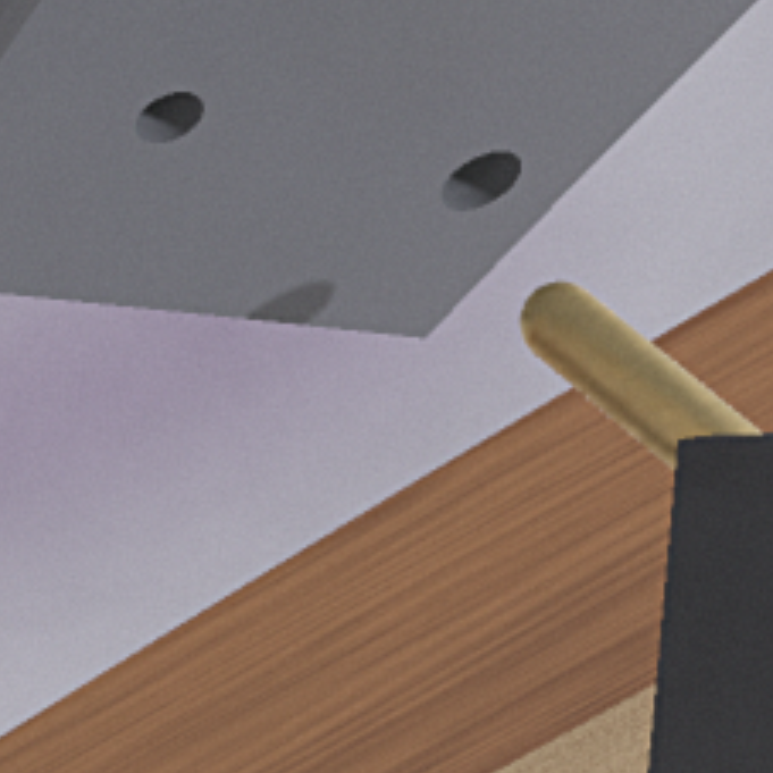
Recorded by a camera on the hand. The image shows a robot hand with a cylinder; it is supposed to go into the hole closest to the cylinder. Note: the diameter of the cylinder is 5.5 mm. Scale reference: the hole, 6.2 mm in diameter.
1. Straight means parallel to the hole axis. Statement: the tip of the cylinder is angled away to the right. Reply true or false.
false

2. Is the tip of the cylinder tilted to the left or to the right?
The tip is tilted to the left.

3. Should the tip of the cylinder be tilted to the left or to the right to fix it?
The tip should be tilted to the right.

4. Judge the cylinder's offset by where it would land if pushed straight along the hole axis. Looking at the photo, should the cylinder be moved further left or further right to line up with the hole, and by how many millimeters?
Further right, 1 mm
